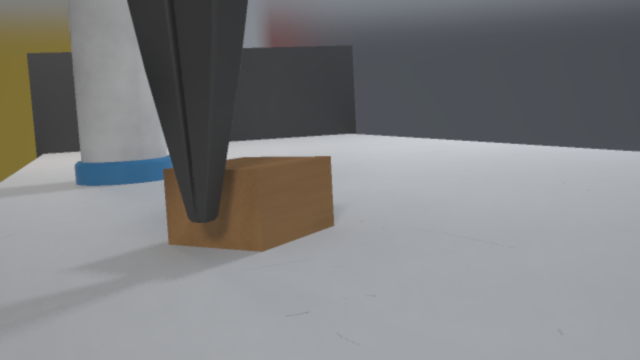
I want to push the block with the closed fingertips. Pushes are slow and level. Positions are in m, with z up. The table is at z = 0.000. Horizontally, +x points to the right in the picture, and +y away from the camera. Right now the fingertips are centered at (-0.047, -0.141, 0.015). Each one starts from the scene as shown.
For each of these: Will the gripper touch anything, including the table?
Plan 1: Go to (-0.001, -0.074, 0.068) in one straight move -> Yes
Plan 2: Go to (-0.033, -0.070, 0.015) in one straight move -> Yes
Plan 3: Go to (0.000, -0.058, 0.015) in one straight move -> Yes
